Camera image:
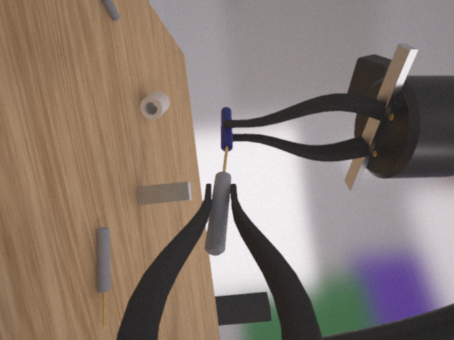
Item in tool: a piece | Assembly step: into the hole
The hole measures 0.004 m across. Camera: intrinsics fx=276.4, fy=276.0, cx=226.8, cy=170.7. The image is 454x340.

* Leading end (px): (227,145)
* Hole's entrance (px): (226,147)
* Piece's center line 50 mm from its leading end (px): (220,201)
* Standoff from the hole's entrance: 3.0 mm
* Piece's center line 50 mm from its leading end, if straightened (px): (228,195)
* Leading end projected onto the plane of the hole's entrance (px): (227,143)
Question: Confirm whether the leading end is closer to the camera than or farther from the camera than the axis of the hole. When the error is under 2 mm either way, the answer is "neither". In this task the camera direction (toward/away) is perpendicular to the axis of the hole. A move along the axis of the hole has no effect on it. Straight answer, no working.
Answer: Closer
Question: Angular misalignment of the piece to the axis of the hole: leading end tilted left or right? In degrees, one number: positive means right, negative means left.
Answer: 5
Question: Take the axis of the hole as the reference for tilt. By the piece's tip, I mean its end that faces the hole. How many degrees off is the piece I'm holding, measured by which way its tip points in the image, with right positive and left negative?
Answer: 5°
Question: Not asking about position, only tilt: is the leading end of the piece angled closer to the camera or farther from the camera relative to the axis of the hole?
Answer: Closer
